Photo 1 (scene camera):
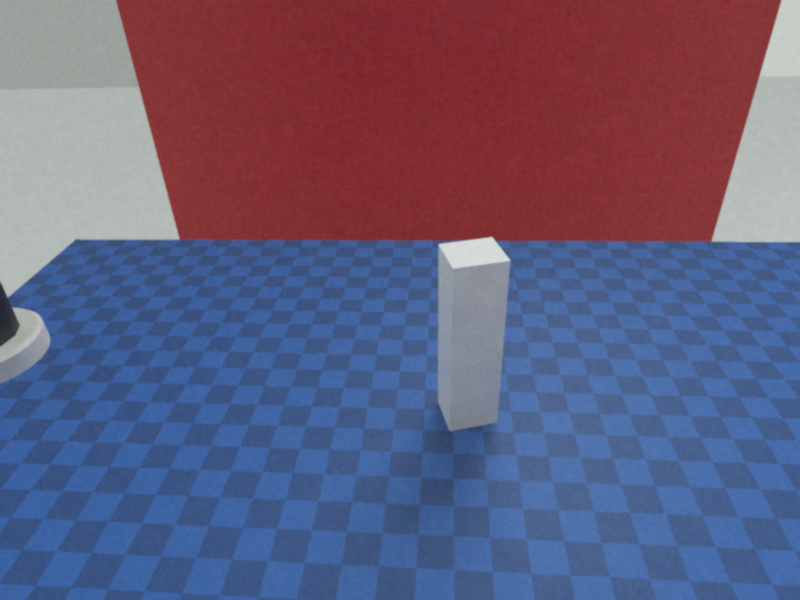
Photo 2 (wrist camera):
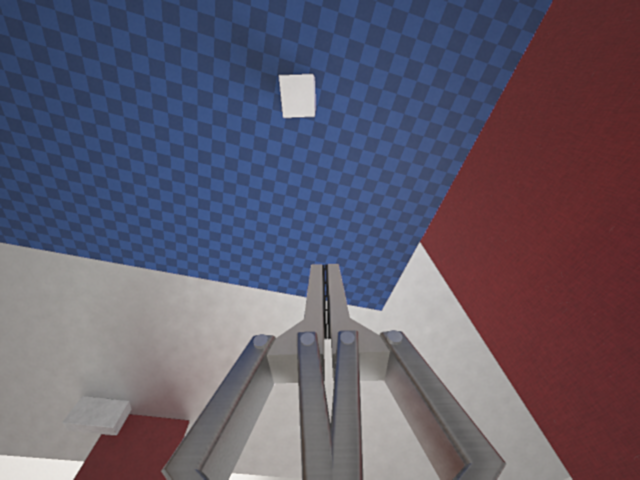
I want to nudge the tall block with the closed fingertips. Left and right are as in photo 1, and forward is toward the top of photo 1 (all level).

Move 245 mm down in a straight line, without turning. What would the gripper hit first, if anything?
Nothing
